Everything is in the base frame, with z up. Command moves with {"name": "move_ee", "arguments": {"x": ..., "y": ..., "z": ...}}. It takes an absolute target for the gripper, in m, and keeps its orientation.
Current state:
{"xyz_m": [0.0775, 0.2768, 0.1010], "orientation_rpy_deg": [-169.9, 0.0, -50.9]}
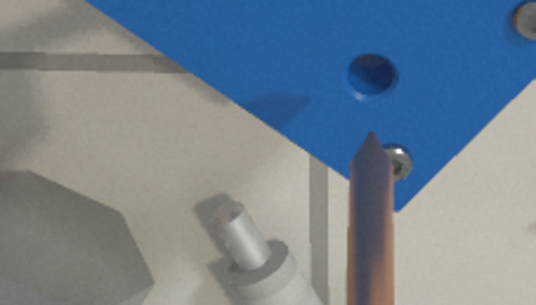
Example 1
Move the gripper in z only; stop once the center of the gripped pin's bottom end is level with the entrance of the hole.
{"name": "move_ee", "arguments": {"x": 0.0775, "y": 0.2768, "z": 0.0887}}
